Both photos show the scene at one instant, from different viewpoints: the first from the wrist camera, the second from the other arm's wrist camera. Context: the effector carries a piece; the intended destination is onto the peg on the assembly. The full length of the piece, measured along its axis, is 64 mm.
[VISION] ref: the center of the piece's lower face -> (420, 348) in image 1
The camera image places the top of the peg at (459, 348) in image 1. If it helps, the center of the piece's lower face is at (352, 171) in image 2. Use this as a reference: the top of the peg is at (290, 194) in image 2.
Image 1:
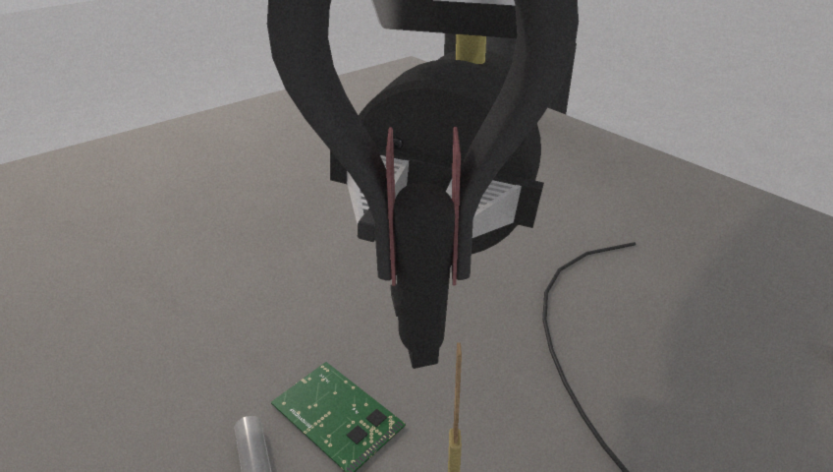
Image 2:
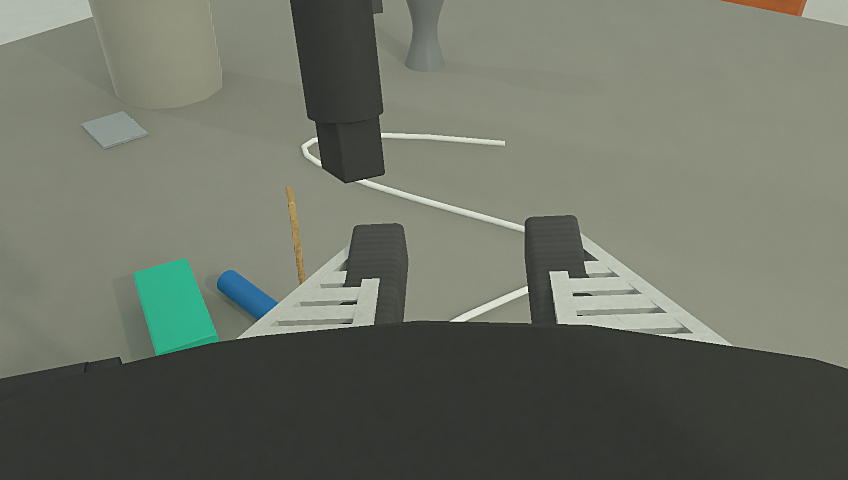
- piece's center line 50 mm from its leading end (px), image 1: (423, 247)
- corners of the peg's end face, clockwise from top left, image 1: (456, 342), (460, 342), (461, 355), (457, 355)
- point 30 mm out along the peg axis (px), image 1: (462, 272)
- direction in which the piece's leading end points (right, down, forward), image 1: [-0.01, 0.63, 0.78]
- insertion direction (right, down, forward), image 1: [0.01, 0.82, 0.57]
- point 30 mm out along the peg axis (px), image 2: (267, 29)
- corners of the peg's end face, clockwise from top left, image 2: (285, 186), (292, 185), (295, 202), (288, 203)
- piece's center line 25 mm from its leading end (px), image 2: (334, 29)
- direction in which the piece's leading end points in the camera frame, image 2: [0.08, 0.92, 0.38]
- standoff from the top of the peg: 1.9 mm
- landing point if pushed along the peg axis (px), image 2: (353, 180)
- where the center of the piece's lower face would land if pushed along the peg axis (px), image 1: (420, 352)

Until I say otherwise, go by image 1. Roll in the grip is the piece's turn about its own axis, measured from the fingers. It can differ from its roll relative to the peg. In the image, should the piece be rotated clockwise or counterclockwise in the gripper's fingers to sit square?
clockwise

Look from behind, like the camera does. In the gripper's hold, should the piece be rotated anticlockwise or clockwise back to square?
It should be rotated clockwise by 13 degrees.

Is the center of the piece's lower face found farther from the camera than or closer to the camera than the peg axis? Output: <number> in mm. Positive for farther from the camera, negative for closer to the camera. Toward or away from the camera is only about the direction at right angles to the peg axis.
-2.1

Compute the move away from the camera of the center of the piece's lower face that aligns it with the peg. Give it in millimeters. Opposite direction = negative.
+2.1

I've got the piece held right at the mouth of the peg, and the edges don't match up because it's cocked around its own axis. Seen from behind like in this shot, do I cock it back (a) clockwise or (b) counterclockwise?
a

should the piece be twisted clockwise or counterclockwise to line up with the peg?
clockwise

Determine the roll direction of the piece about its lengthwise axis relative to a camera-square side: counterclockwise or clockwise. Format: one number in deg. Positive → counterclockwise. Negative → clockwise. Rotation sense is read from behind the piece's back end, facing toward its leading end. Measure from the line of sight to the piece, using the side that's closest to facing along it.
+14

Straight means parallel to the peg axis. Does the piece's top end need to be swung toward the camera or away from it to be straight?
The top end needs to be swung away from the camera.

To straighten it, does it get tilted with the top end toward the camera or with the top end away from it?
Top away

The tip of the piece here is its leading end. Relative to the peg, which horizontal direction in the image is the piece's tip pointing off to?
Left

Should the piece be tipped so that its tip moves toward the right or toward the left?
Its tip should move toward the right.

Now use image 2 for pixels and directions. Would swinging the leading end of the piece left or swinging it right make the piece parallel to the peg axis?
left

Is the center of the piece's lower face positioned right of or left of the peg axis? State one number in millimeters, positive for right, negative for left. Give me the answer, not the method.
+11.6

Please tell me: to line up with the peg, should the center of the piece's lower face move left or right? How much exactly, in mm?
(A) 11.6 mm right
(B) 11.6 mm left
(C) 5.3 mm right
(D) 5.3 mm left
B
